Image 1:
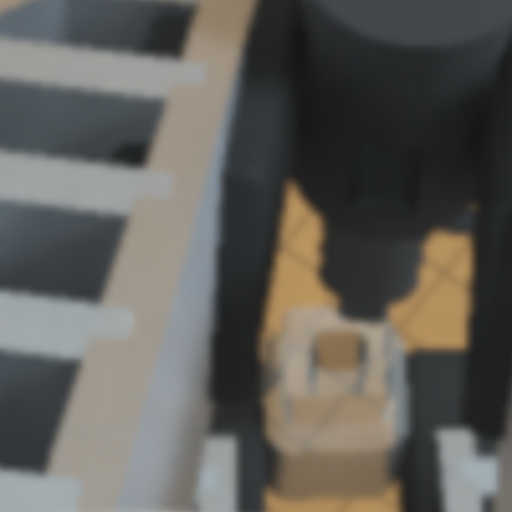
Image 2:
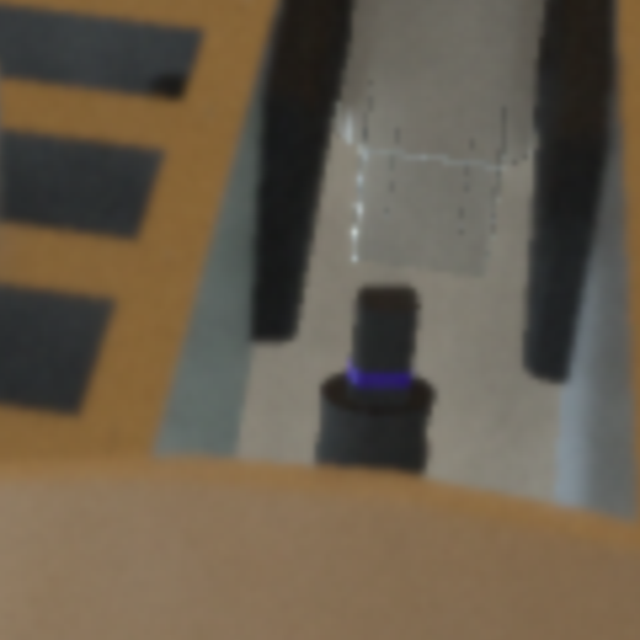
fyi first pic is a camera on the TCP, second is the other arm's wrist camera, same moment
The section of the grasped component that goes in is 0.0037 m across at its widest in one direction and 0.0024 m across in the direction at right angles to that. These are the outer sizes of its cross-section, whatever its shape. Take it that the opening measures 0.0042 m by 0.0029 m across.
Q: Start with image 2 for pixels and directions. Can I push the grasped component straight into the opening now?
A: No. Swing the grasped component's back end 2° away from the viewer, pivoting on its leading end. Turn it 9° anticlockwise, as seen from its back end. Move the grasped component 2 mm to the right and 1 mm toward the viewer. Then push it straight in.
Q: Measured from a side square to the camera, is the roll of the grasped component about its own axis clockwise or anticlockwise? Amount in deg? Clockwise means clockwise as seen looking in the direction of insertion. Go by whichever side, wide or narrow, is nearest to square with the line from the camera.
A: Unclear from this view: somewhere between 13° clockwise and 17° anticlockwise. A closer look or another angle would help.
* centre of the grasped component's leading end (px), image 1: [363, 306]
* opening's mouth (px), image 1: [339, 350]
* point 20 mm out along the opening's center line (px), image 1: [348, 251]
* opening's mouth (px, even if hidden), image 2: [422, 231]
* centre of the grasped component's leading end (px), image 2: [388, 297]
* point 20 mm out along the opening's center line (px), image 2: [392, 497]
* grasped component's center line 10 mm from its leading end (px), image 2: [373, 433]
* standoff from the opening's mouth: 6 mm
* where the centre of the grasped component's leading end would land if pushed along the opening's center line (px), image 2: [397, 214]
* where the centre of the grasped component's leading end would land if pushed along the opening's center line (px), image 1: [359, 334]
